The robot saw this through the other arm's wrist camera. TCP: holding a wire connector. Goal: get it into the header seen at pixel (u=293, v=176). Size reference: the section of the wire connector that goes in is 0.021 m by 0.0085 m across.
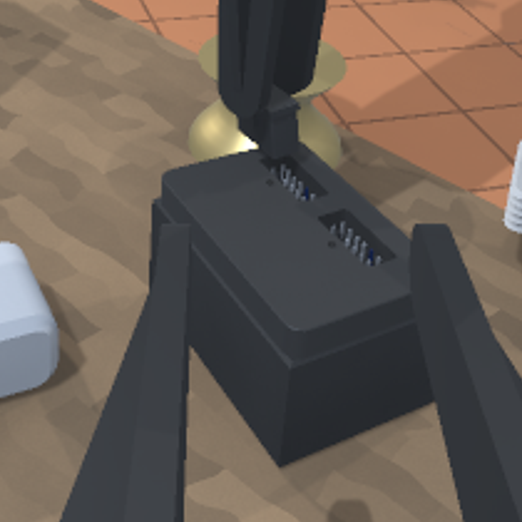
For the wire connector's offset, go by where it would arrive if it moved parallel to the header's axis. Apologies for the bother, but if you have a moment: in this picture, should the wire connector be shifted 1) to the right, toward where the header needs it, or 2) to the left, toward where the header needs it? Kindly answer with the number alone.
1
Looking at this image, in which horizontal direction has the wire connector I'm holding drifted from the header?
To the left.
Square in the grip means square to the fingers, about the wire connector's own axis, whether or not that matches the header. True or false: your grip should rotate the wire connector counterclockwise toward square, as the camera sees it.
True
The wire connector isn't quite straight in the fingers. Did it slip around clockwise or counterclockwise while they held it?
It slipped around clockwise, 20 degrees.
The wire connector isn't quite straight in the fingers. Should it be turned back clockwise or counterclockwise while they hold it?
It should be turned back counterclockwise, 20 degrees.
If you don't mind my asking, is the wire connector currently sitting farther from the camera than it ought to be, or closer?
farther
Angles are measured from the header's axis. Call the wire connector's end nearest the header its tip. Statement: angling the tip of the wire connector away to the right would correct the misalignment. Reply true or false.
false
